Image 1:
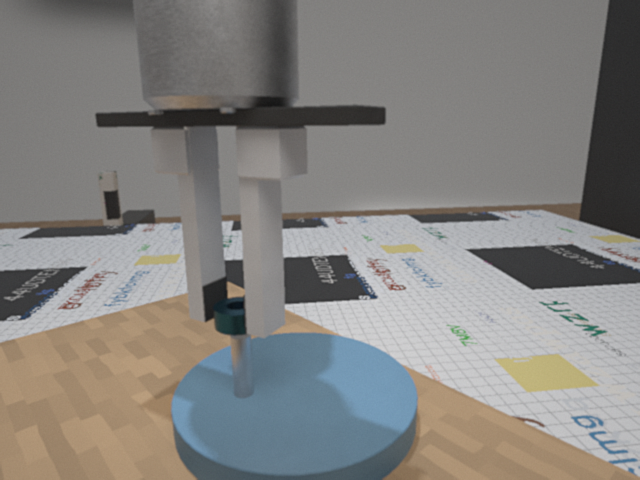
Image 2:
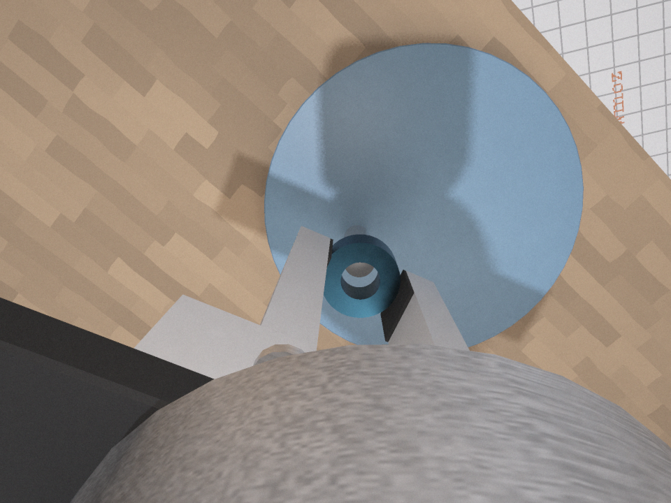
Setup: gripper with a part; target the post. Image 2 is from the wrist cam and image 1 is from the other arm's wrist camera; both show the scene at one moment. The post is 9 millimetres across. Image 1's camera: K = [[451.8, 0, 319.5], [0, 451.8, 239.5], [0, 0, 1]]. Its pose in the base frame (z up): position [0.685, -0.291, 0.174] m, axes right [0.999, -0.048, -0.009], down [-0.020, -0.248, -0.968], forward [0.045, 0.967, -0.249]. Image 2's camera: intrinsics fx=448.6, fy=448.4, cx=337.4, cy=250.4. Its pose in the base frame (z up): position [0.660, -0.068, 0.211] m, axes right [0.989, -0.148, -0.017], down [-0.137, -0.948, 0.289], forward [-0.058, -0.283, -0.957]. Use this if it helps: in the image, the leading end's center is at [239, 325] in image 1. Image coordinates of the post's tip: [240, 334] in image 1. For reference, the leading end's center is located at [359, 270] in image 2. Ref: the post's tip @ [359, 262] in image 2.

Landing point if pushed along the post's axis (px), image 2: [358, 264]
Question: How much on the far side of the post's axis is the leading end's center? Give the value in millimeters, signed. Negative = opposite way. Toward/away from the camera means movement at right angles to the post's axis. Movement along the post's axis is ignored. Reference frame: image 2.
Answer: 0.5
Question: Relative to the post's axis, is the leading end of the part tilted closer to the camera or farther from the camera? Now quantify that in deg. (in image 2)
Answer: 0°
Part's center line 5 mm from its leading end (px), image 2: [359, 275]
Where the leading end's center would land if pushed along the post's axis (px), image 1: [239, 335]
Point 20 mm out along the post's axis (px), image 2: [361, 288]
